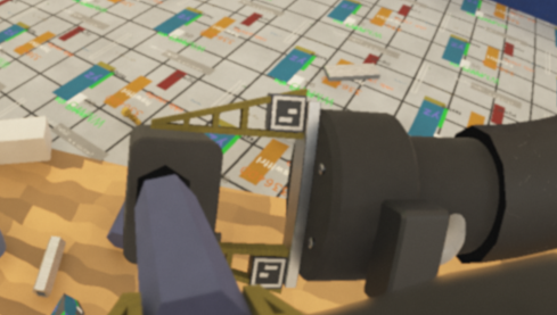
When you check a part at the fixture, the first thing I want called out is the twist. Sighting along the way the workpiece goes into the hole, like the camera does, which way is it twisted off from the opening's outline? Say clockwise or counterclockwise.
clockwise
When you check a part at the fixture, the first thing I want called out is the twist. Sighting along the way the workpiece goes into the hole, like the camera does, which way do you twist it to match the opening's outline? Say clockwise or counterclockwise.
counterclockwise
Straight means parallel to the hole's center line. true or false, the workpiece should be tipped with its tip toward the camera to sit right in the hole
false
